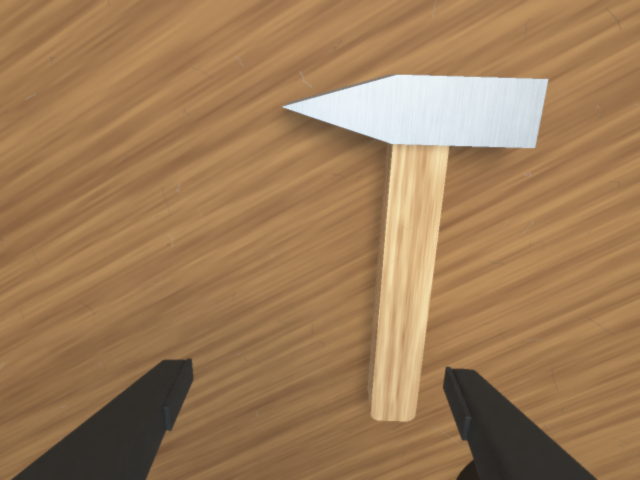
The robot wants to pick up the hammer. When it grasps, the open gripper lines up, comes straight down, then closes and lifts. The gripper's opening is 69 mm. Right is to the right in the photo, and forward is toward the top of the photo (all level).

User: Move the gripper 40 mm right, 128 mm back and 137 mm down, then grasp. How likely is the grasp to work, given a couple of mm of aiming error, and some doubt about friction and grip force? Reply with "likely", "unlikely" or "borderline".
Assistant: unlikely
